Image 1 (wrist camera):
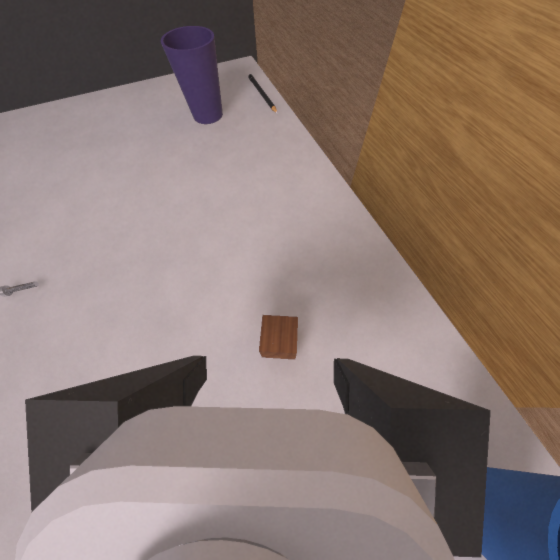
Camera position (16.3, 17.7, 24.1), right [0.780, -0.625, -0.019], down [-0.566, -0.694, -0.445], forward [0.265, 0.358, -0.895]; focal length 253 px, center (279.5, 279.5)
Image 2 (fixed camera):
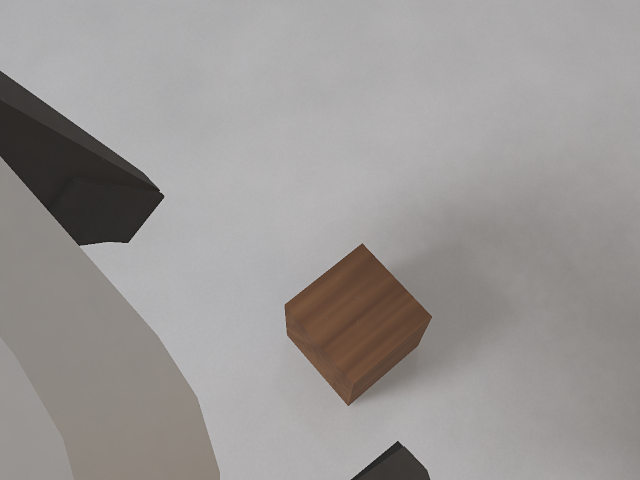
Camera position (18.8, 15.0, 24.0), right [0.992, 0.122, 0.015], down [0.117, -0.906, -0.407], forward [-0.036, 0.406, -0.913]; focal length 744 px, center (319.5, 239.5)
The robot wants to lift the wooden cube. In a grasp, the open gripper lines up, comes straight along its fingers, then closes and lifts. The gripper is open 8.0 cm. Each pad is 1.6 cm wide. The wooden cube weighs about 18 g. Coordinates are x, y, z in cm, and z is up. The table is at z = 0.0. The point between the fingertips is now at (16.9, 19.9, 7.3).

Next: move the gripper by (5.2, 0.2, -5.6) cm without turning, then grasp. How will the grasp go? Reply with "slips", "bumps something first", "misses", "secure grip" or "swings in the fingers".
bumps something first

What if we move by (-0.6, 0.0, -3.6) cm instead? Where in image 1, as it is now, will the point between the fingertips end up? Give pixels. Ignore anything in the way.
(265, 380)

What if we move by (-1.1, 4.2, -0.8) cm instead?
(221, 332)

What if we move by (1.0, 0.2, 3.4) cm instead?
(278, 345)

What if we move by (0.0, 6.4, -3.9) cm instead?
(227, 314)

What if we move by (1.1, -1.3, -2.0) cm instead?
(294, 377)

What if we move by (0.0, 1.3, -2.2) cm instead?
(260, 358)

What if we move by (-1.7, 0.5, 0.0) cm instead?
(242, 380)

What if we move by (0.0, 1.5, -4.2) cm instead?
(261, 360)
